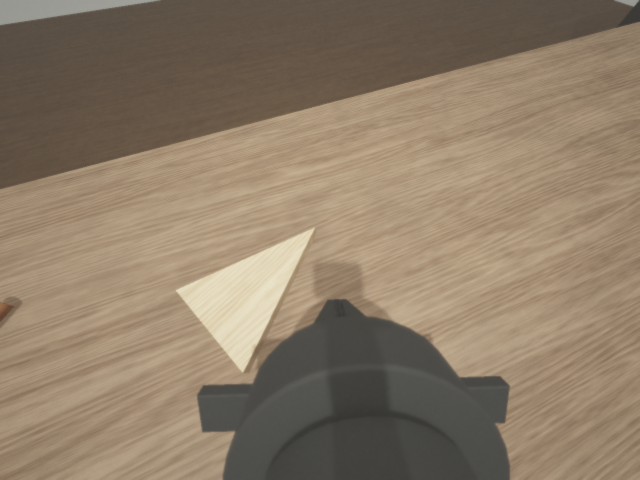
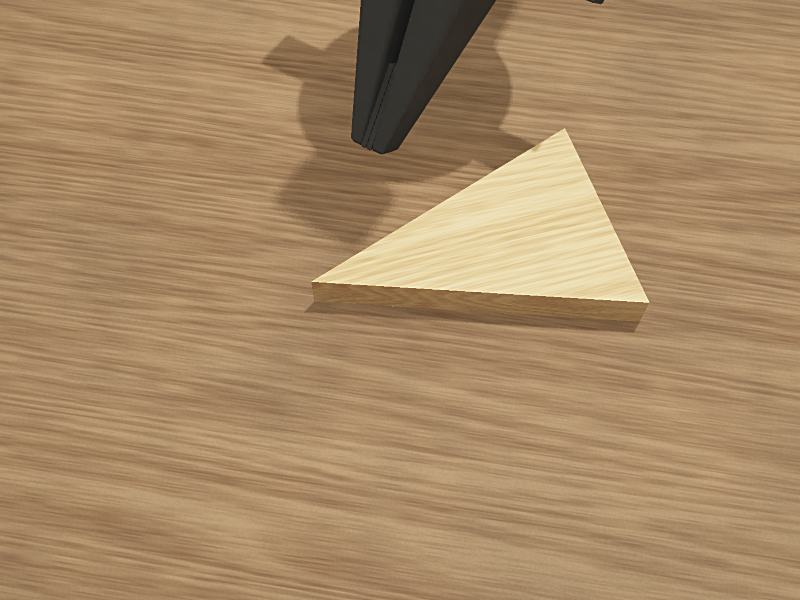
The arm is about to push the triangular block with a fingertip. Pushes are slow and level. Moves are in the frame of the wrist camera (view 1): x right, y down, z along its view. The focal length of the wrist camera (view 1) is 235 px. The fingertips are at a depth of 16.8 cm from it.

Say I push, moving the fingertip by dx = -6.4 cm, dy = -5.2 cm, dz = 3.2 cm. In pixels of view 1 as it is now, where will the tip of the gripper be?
[258, 236]

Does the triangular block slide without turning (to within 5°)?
No
